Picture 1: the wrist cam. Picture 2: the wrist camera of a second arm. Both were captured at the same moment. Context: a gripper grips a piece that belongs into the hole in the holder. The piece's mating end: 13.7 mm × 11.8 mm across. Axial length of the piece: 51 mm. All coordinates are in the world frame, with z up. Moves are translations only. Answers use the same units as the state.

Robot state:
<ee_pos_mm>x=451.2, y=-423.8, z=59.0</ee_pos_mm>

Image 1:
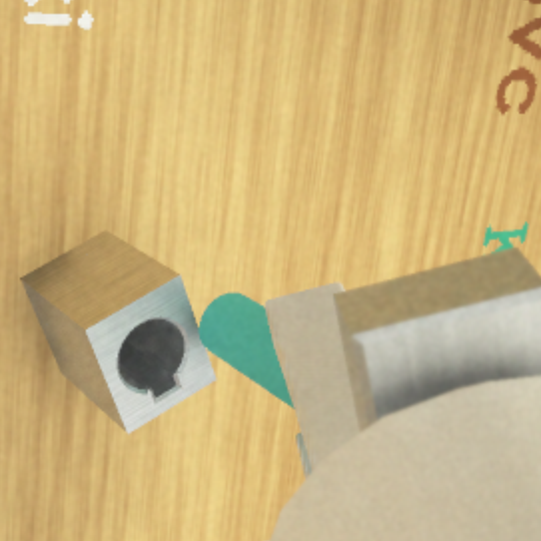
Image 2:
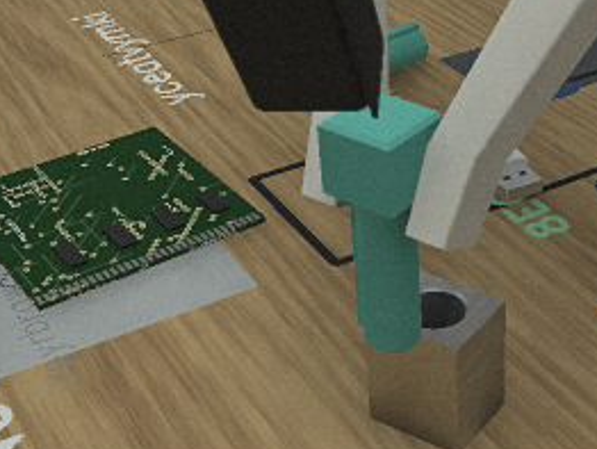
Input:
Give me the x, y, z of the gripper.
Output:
x=451.2, y=-423.8, z=59.0
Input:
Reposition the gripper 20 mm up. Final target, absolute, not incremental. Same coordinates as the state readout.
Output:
x=451.2, y=-423.8, z=79.0
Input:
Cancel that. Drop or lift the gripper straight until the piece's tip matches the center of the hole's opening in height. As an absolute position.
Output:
x=451.2, y=-423.8, z=57.6
